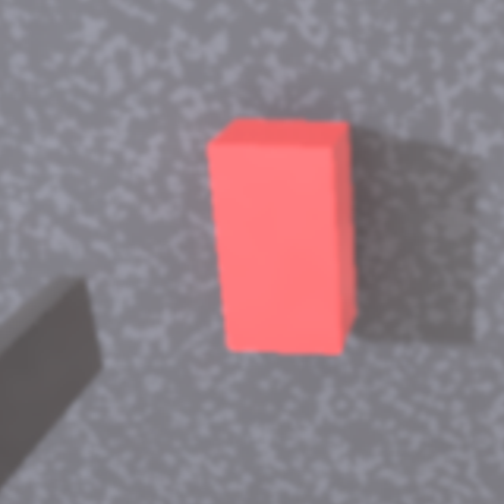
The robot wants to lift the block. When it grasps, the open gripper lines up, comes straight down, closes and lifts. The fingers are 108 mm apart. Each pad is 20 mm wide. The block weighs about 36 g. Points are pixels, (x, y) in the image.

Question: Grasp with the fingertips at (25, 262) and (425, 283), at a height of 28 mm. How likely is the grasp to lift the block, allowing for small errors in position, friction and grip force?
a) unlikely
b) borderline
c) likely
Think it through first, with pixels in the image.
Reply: Way in: clear.
Between the pads: nothing. They close 9 mm short of it.
Answer: a
